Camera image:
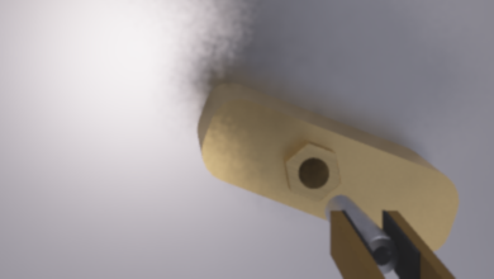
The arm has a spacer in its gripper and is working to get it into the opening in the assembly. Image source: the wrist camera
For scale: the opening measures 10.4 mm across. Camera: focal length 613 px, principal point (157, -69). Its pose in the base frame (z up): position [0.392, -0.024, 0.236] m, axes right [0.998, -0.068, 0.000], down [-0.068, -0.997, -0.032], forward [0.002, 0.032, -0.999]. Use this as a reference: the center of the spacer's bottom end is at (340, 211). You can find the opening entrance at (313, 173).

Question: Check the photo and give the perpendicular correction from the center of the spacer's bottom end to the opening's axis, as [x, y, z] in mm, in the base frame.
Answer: [0.0, 0.0, 0.0]
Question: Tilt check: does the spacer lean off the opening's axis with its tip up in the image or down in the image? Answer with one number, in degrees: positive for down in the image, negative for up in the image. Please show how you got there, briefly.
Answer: Tip at (340, 211)
20 mm back along its center line: (371, 244)
If it were straight, that would be at (364, 245)
The difference has a component of 0.4 px up in the image
At about 4.07 px/mm, that's 0.4 / 4.07 = 0.1 mm
Its rear end leans asin(0.1 / 20) = 0° that way
Final answer: 0
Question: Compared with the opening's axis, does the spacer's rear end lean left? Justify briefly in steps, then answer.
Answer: Tip at (340, 211)
20 mm back along its center line: (371, 244)
If it were straight, that would be at (364, 245)
The difference has a component of 6.8 px right
At about 4.0 px/mm, that's 6.8 / 4.0 = 1.7 mm
Its rear end leans asin(1.7 / 20) = 5° that way, so its tip points left
Final answer: no
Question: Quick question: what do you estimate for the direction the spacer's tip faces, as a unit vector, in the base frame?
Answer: [-0.09, 0.00, -1.00]
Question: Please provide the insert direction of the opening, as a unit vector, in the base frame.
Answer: [0.00, 0.00, -1.00]
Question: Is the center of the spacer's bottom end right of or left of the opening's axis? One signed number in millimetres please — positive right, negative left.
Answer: 0.0
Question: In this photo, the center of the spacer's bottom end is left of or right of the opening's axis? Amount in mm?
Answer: 0.0 mm
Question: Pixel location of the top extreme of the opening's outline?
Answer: (313, 157)
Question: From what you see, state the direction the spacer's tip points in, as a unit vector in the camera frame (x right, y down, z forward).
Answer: [-0.09, 0.04, 1.00]
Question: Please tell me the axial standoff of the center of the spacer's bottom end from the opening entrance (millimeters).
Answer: 29.7
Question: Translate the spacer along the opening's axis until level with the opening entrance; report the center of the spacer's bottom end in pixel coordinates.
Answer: (313, 173)
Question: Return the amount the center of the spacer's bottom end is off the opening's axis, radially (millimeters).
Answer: 0.1
